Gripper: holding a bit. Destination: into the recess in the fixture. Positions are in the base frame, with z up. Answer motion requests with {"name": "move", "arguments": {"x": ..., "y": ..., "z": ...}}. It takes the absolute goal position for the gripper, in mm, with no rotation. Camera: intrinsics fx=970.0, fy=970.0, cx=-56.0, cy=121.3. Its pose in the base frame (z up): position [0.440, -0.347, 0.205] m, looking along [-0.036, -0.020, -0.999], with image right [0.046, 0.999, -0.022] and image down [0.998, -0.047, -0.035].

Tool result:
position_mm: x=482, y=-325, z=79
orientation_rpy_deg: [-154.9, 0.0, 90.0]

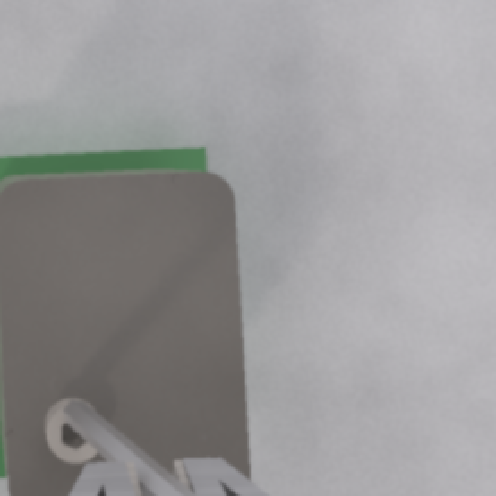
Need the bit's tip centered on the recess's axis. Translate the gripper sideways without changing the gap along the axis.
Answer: {"name": "move", "arguments": {"x": 486, "y": -325, "z": 79}}

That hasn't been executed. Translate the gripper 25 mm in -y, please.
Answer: {"name": "move", "arguments": {"x": 482, "y": -350, "z": 79}}

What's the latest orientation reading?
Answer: [-154.9, 0.0, 90.0]
